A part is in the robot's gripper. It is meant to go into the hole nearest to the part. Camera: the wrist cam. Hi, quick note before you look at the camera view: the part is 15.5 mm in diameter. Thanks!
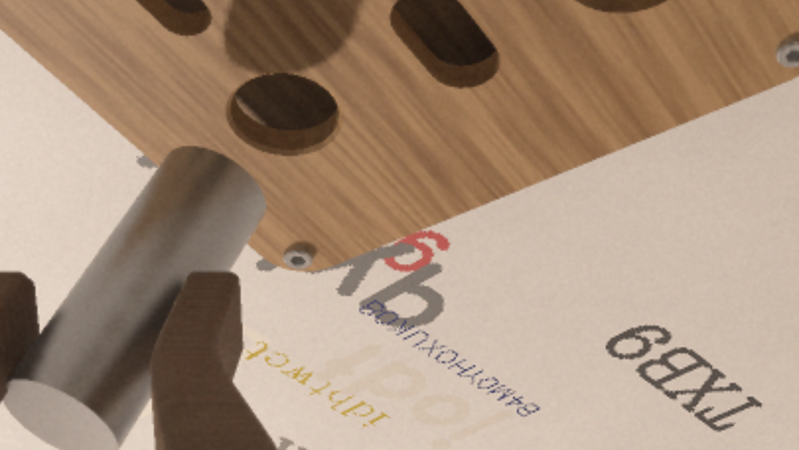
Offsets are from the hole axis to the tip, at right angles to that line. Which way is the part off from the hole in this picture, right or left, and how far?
Left, 8.3 mm
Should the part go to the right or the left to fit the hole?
It should go to the right.
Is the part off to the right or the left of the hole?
It's off to the left.
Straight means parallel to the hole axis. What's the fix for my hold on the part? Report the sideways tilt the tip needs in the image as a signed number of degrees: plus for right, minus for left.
-20°
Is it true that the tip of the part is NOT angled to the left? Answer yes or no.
yes
